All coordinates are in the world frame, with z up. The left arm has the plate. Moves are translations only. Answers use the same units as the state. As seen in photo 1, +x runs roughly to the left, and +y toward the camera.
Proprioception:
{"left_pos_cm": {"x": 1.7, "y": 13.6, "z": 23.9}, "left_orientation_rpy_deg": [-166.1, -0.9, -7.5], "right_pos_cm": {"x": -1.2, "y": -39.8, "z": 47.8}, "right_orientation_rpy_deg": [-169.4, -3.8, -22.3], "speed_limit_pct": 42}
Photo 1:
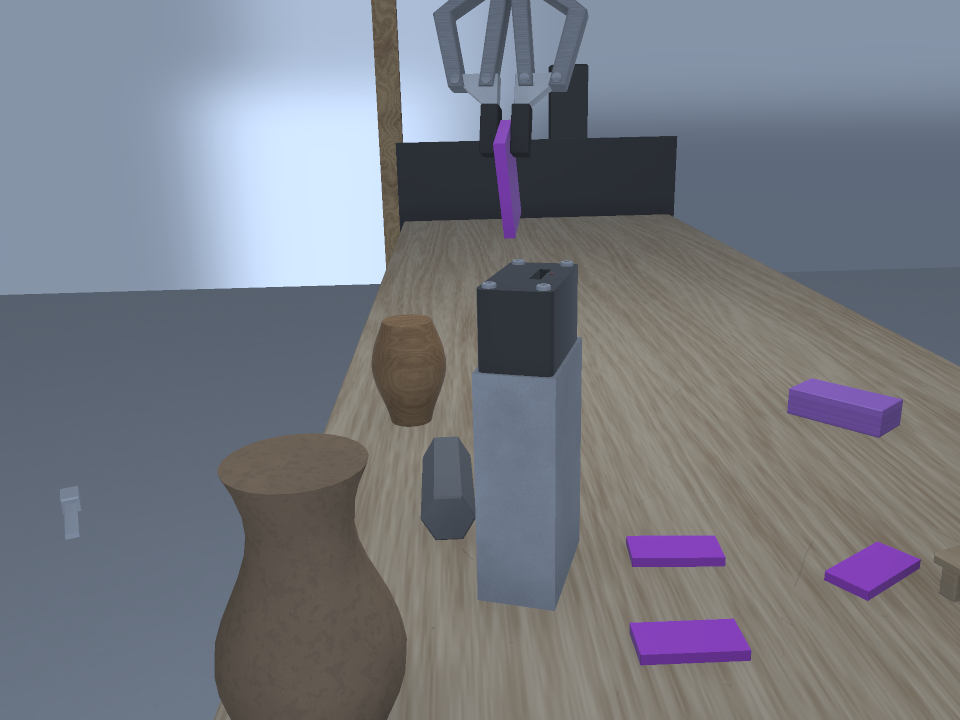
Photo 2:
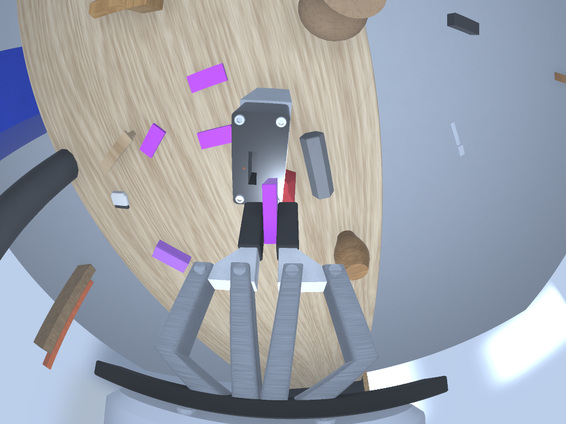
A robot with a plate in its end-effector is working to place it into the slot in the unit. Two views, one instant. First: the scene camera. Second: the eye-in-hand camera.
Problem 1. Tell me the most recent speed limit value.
42%
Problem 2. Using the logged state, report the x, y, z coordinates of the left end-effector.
{"x": 1.7, "y": 13.6, "z": 23.9}
